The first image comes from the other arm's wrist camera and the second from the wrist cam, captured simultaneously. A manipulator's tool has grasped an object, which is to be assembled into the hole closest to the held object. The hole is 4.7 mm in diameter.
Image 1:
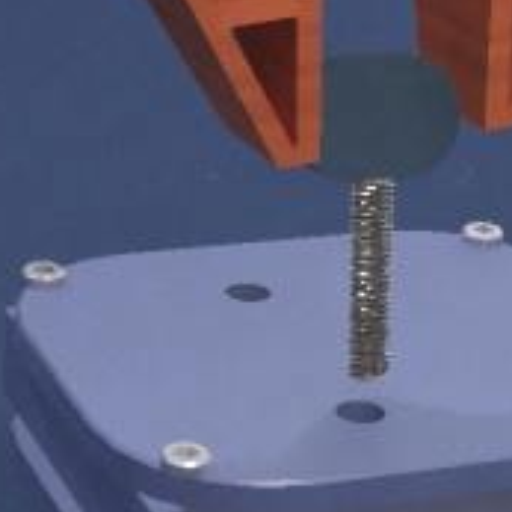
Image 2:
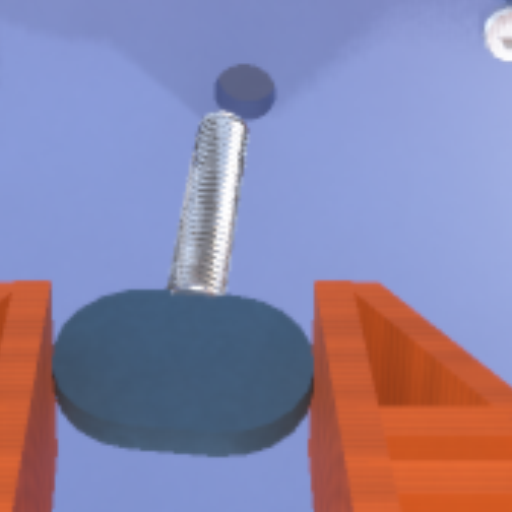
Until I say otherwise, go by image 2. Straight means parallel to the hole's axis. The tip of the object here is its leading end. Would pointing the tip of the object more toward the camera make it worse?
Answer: Yes
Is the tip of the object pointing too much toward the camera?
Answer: Yes
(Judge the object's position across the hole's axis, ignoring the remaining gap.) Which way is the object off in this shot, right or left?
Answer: It's off to the left.
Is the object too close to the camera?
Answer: No.
